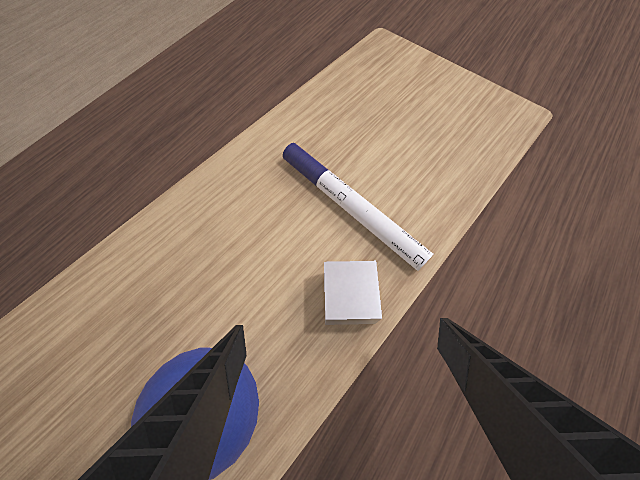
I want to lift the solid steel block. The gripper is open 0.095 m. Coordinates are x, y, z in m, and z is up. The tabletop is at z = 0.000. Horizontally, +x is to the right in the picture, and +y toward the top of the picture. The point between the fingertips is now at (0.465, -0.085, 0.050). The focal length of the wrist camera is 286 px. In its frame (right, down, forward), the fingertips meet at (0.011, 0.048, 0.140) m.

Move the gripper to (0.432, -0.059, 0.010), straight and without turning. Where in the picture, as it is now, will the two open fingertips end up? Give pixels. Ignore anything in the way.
(213, 303) and (358, 298)

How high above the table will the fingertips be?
0.010 m

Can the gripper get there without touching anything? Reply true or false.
false

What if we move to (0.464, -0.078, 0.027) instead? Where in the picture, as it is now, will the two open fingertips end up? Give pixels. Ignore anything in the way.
(255, 330) and (420, 324)

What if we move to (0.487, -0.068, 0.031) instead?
(294, 312) and (459, 306)

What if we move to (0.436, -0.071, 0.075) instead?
(165, 300) and (386, 293)

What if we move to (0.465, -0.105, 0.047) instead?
(242, 385) and (443, 378)
